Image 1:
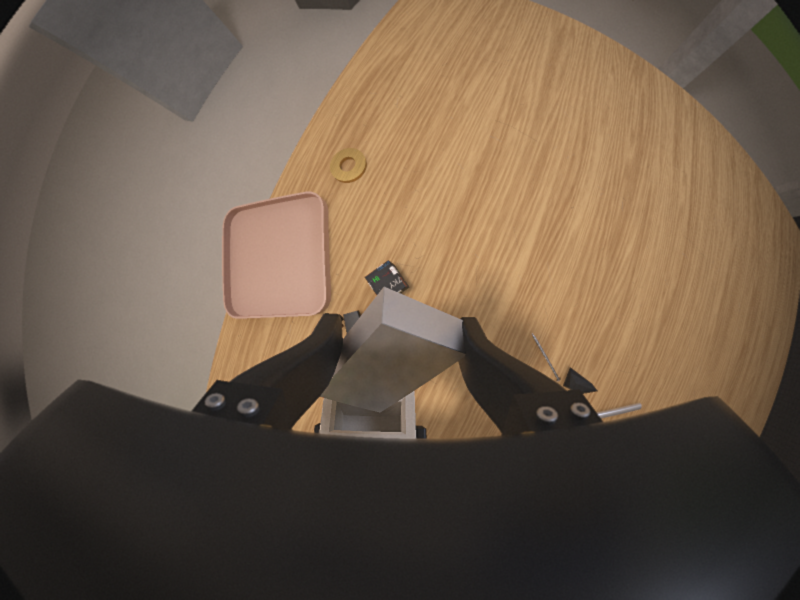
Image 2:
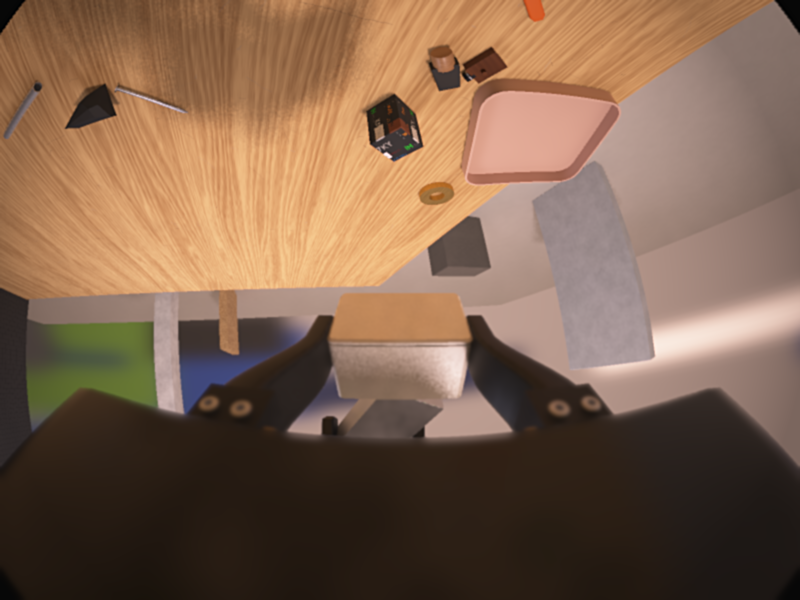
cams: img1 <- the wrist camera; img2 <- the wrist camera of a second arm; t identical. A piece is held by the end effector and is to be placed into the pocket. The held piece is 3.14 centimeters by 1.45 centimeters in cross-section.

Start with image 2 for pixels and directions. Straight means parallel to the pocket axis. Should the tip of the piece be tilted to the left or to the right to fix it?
The tip should be tilted to the left.
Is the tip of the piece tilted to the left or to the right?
The tip is tilted to the right.
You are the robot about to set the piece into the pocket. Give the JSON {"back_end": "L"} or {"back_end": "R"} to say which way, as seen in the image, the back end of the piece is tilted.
{"back_end": "L"}
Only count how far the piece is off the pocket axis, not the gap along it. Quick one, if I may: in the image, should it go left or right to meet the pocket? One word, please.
left
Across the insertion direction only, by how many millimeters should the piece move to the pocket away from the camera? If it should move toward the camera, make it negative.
-6 mm
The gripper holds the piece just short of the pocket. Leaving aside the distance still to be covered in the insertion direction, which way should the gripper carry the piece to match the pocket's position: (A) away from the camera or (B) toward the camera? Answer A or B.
B
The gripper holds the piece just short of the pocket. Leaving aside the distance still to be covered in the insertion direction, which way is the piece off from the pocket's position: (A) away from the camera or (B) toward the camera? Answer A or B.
A
